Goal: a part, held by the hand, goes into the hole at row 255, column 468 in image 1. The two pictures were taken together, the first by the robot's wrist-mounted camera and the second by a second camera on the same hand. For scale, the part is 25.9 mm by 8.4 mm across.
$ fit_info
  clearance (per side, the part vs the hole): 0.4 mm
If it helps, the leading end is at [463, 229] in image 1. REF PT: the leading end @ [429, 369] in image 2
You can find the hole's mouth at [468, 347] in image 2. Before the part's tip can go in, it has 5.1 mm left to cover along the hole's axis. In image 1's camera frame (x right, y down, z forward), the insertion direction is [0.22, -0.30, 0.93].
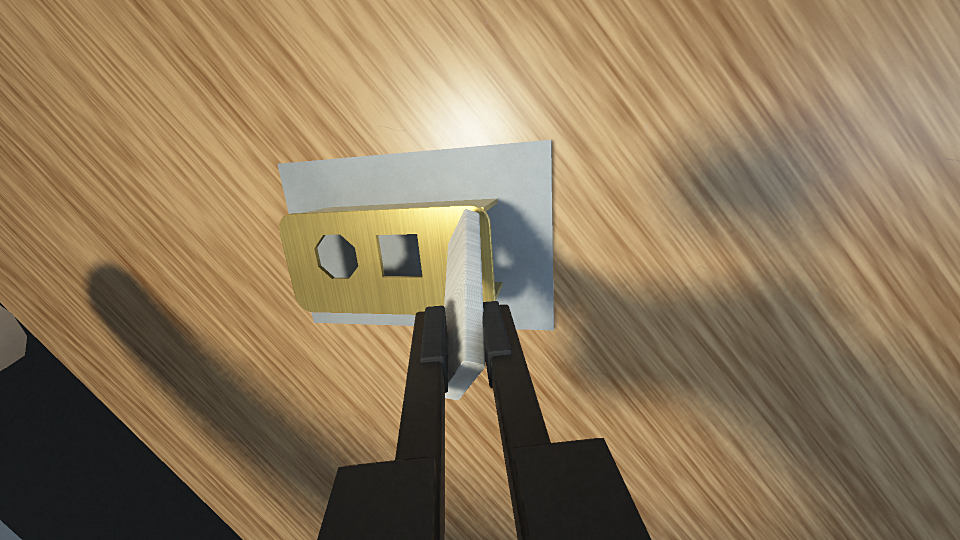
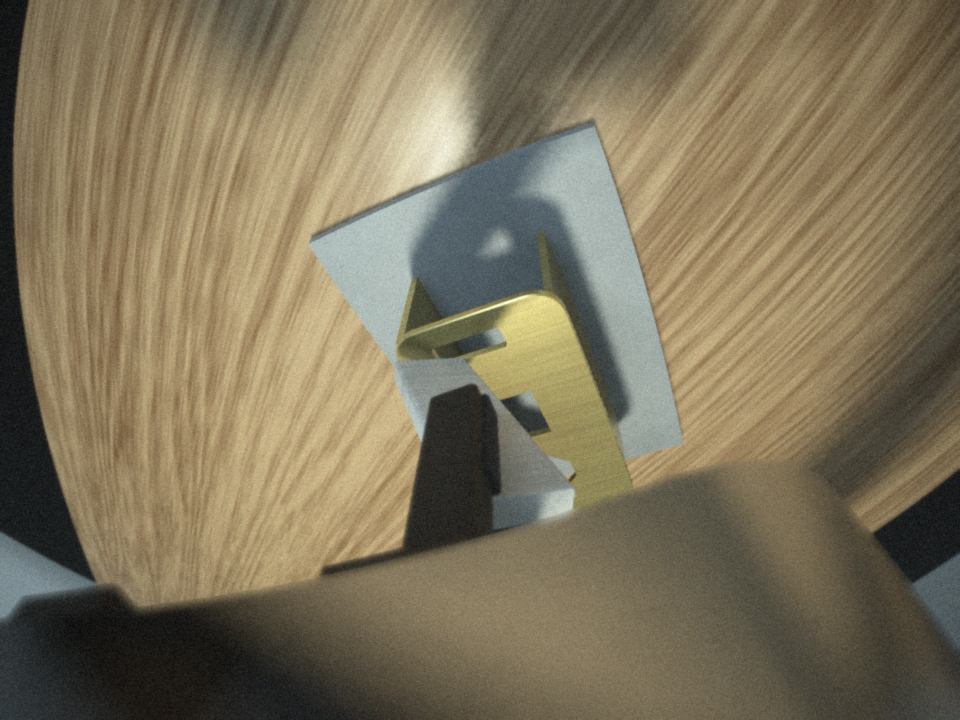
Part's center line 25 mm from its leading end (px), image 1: [462, 260]
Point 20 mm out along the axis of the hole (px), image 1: [458, 265]
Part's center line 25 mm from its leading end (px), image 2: [446, 396]
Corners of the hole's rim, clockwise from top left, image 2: [430, 349], [498, 327], [508, 346], [441, 367]
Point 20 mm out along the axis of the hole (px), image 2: [466, 386]
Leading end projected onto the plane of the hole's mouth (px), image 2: [431, 360]
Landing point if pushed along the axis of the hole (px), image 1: [465, 227]
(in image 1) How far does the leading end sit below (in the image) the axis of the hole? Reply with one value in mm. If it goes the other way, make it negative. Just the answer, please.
-15.4
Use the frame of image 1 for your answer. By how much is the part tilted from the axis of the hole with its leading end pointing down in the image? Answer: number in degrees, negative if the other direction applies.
-25.4
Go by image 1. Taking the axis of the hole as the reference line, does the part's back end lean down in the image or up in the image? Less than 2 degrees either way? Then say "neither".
Down
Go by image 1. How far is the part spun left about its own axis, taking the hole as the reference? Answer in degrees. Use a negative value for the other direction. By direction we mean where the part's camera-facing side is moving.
-30.2
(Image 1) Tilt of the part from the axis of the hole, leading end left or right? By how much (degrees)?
12.7 degrees left
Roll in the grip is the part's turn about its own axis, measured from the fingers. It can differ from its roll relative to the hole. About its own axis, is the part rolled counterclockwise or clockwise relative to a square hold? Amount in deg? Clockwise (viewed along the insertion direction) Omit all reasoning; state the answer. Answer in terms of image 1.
24.4 degrees clockwise
